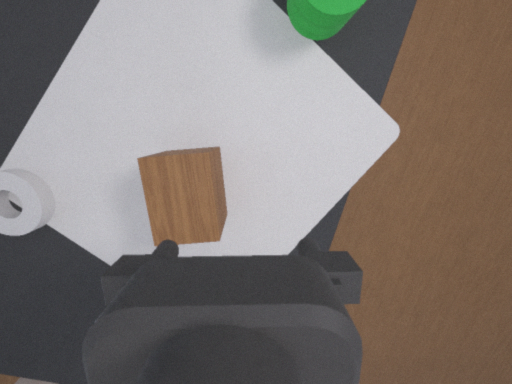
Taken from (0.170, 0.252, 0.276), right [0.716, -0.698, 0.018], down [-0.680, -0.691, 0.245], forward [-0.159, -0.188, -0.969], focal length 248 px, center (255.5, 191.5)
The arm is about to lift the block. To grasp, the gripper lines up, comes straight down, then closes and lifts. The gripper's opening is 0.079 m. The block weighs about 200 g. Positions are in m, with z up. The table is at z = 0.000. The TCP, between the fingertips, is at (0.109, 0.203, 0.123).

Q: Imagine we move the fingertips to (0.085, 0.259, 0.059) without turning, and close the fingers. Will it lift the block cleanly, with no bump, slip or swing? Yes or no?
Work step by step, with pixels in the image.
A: Open fingertips: (134, 192) and (222, 191)
Their height above the table: 0.059 m
Way in: clear.
The fingers overlap it by 0.015 m from their tips.
Width at the pads: 0.058 m
Once gripped, the pads press on it about 5° from head-on.
Weight: about 200 g
Center of mass: (190, 191), 0.005 m horizontally from the middle of where it's gripped
The pads can hold that.
Answer: Yes
